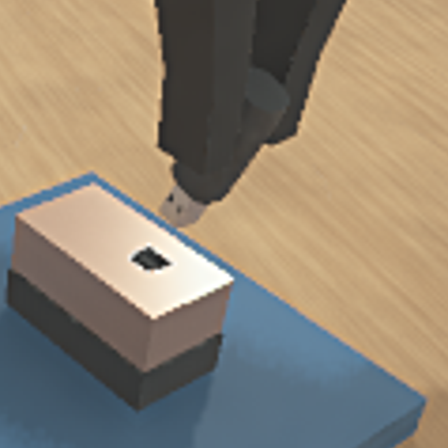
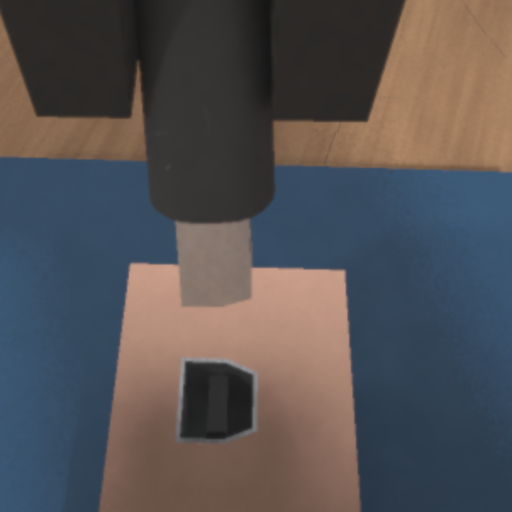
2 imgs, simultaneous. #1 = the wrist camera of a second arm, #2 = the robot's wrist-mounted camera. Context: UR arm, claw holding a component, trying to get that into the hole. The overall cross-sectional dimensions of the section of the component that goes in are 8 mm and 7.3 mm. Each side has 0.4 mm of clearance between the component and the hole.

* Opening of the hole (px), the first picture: (150, 260)
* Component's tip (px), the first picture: (175, 215)
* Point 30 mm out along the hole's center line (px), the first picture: (168, 154)
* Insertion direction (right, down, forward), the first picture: [-0.07, 0.80, 0.60]
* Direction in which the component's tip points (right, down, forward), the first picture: [-0.32, 0.59, 0.74]
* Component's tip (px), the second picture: (218, 282)
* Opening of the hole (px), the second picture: (217, 399)
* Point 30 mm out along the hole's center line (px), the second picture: (216, 252)
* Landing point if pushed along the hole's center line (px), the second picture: (218, 356)
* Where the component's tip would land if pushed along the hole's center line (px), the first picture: (165, 270)

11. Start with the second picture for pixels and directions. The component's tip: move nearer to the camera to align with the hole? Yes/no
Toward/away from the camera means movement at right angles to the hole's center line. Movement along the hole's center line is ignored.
Yes

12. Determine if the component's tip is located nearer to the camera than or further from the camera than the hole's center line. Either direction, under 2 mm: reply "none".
Further

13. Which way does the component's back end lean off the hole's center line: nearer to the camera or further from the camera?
Further

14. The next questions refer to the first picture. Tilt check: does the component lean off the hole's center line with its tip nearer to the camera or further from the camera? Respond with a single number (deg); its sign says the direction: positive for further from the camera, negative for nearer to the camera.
+10.8

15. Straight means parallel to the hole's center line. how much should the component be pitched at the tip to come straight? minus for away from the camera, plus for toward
+10.8°

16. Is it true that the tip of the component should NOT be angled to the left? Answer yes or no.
yes

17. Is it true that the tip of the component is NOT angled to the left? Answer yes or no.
no
